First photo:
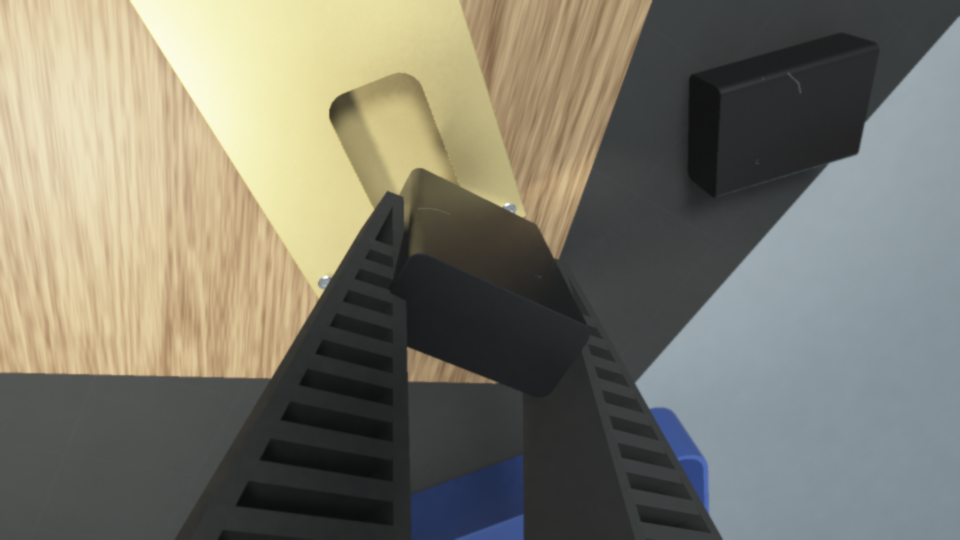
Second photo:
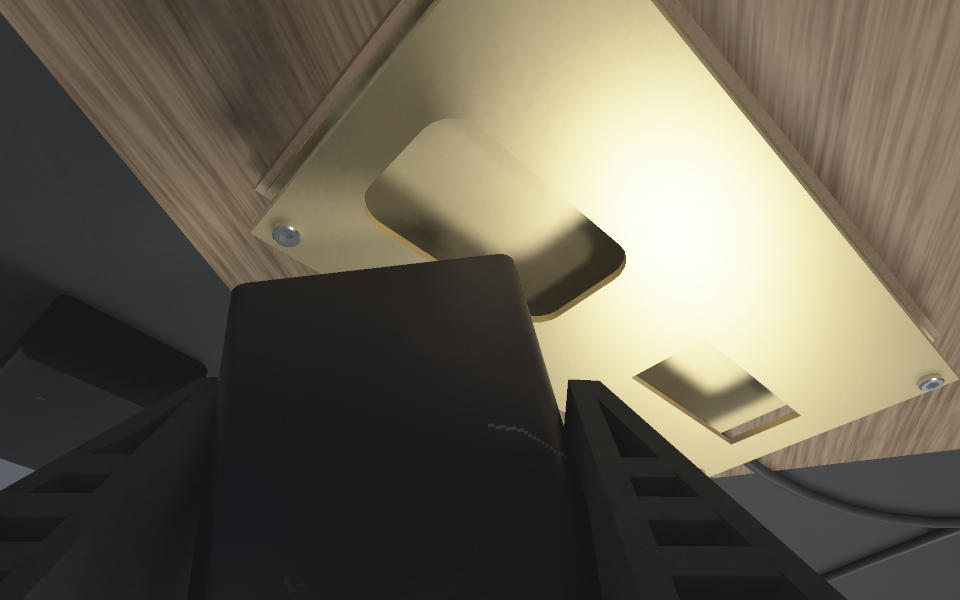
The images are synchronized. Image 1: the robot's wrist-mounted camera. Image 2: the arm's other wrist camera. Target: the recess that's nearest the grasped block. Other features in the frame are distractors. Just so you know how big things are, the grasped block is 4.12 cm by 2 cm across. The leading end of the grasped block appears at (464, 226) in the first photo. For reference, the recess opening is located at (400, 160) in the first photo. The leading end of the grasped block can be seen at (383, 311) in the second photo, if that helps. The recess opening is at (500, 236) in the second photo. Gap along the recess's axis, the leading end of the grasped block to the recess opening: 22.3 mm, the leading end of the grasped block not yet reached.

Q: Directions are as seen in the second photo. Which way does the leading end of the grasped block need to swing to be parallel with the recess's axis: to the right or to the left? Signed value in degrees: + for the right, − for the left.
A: 10
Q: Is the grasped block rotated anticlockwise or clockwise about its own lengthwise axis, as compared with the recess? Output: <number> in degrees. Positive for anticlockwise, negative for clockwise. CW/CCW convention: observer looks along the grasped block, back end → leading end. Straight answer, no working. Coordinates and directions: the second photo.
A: 42
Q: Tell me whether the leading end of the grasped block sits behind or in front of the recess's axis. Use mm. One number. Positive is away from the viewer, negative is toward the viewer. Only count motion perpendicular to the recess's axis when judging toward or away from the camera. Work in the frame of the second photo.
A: -2
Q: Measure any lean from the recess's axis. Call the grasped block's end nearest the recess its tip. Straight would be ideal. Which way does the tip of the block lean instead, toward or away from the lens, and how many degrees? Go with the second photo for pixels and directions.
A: Toward the lens, 2°
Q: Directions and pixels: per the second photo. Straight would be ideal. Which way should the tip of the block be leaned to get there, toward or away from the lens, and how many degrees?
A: Away from the lens, 2°
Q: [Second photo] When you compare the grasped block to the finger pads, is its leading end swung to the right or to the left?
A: left
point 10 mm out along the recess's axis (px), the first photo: (404, 174)
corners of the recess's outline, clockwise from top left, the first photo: (320, 102), (414, 65), (468, 209), (389, 241)
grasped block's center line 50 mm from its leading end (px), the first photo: (481, 315)
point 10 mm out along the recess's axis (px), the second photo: (501, 273)
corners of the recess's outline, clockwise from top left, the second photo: (449, 101), (640, 262), (536, 331), (348, 208)
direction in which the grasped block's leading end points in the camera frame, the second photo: [-0.17, -0.75, 0.64]
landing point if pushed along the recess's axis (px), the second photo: (397, 222)
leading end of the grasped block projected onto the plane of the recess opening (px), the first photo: (450, 192)
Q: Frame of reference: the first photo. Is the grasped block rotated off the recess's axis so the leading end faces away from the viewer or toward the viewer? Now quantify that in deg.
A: away, 9°
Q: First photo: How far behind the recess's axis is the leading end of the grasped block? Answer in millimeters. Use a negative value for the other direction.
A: 16
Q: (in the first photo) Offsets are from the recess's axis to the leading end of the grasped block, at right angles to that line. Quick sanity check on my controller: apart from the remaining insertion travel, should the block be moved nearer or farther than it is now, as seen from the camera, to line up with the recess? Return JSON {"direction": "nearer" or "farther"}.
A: {"direction": "nearer"}
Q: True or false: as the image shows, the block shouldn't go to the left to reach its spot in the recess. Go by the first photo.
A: False
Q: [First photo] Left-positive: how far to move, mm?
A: 11 mm
